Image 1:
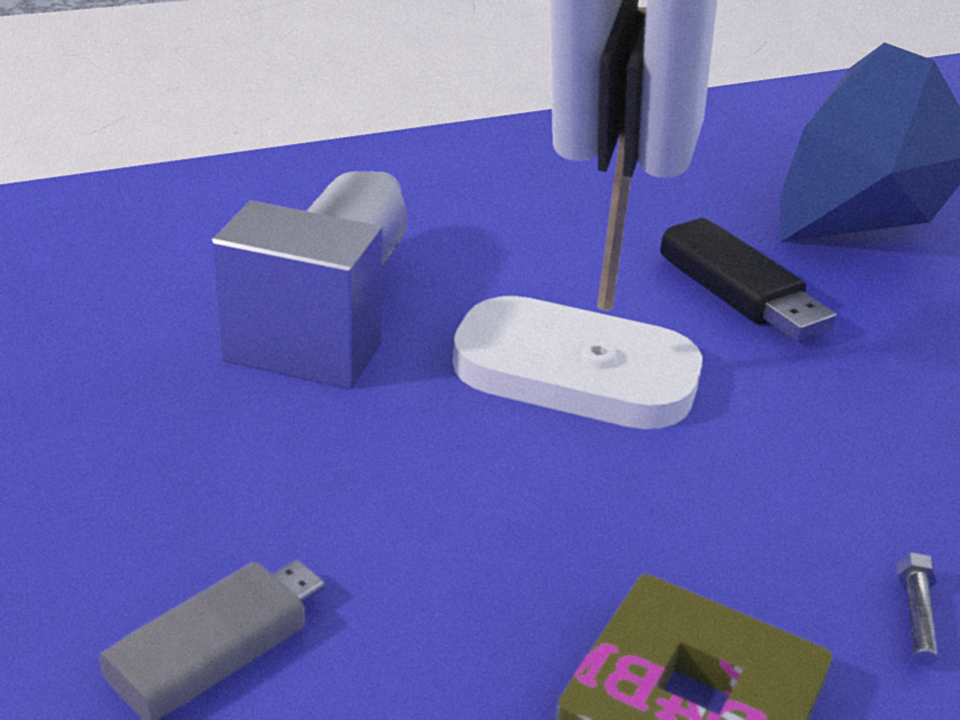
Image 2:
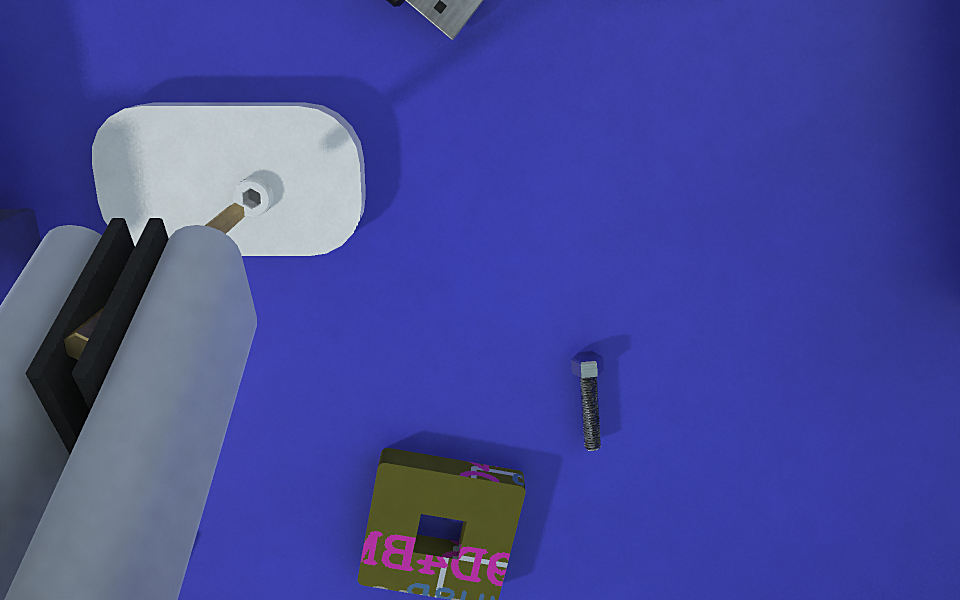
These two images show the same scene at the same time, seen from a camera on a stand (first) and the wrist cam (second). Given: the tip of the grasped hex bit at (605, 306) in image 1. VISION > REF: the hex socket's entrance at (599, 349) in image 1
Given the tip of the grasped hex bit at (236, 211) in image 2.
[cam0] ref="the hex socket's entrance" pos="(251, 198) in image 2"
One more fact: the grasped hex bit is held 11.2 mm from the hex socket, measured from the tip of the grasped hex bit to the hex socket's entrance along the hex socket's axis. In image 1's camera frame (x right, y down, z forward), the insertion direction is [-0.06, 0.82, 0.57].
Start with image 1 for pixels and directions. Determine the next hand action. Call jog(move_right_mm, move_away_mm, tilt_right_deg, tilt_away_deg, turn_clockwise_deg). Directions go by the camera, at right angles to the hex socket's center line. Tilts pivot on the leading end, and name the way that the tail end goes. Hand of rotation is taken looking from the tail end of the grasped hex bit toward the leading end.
jog(-0.1, 0.0, 0, 0, 0)
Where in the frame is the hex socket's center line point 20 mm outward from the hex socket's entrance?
(609, 271)
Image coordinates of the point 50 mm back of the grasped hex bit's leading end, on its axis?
(634, 87)
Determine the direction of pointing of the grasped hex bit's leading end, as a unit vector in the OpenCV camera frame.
[-0.06, 0.81, 0.58]
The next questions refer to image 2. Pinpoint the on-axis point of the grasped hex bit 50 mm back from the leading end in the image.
(131, 301)
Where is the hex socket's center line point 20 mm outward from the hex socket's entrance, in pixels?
(222, 223)
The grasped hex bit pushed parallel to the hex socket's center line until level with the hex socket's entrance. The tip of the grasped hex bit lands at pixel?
(251, 198)
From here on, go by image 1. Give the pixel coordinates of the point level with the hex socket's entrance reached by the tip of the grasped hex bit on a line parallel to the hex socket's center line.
(599, 350)
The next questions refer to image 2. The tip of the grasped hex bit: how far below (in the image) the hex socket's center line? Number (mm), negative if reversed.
0
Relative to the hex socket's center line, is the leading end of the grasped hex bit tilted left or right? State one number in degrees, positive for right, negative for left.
0
